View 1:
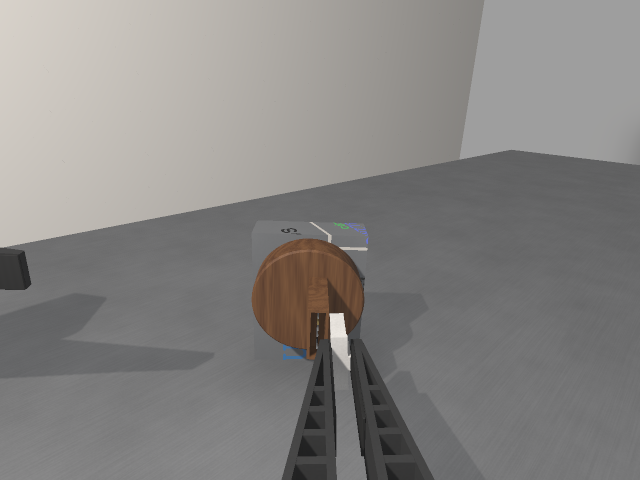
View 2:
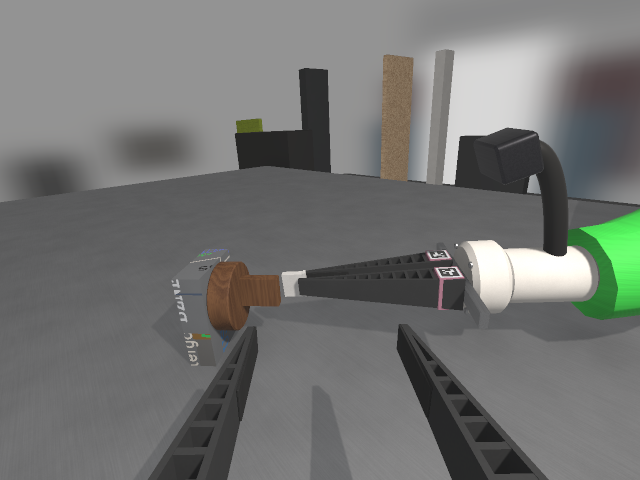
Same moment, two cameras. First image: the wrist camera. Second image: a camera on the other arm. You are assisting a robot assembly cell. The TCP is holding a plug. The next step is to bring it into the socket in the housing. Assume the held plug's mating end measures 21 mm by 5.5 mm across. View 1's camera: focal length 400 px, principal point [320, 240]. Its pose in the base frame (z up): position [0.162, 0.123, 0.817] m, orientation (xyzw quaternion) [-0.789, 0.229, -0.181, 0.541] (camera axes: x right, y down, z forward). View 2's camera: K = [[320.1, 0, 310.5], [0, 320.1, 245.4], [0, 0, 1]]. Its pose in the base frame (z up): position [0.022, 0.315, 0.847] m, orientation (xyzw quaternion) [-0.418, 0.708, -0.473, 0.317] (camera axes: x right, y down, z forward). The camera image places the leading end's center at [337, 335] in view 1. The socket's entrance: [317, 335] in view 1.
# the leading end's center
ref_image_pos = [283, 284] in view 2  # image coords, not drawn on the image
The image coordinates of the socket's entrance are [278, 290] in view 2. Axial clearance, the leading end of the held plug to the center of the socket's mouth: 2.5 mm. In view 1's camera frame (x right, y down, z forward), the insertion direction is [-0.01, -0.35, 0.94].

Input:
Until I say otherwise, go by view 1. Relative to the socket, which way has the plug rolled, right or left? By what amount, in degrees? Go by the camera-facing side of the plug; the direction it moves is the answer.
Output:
4° left

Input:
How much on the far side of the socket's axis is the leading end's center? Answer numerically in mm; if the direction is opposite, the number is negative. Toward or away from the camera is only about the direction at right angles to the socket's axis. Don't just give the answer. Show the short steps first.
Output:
View 1: leading end at [337, 335], socket at [317, 335]
View 2: leading end at [283, 284], socket at [278, 290]
Let g be the gap along the axis, d the offset away from view 1's camera, and s the offset to the right in view 1
s ≈ 8.1 mm
In view 1 it looks 0.2 mm out along the axis: 0.56 g + 0.83 d - 0.03 s = 0.2
In view 2 it looks 3.8 mm out along the axis: 0.98 g + 0.12 d + 0.18 s = 3.8
Solving: g = 2.5 mm, d = -1.2 mm
So: -1.2

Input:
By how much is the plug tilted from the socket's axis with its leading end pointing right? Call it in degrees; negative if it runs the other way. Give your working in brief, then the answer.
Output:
Leading end at [337, 335]
10 mm back along its center line: [338, 349]
If it were straight, that would be at [338, 350]
The difference has a component of 0.0 px right
At about 2.57 px/mm, that's 0.0 / 2.57 = 0.0 mm
Its rear end leans asin(0.0 / 10) = 0° that way
So: 0

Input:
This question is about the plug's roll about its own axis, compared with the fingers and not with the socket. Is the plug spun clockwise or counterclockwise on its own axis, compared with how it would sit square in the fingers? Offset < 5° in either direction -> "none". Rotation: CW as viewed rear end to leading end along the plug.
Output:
none

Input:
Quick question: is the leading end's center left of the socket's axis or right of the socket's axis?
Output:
right
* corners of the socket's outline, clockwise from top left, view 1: [310, 312], [326, 313], [323, 357], [309, 356]
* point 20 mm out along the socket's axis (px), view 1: [317, 366]
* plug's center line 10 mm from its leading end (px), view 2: [295, 284]
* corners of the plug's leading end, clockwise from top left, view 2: [282, 271], [285, 293], [284, 296], [281, 275]
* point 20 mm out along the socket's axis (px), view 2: [303, 291]
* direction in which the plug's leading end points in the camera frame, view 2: [-0.99, 0.05, 0.14]
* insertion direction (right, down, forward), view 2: [-0.99, 0.01, 0.12]
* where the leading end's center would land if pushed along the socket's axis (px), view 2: [280, 284]
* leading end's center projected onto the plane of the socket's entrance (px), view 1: [336, 332]
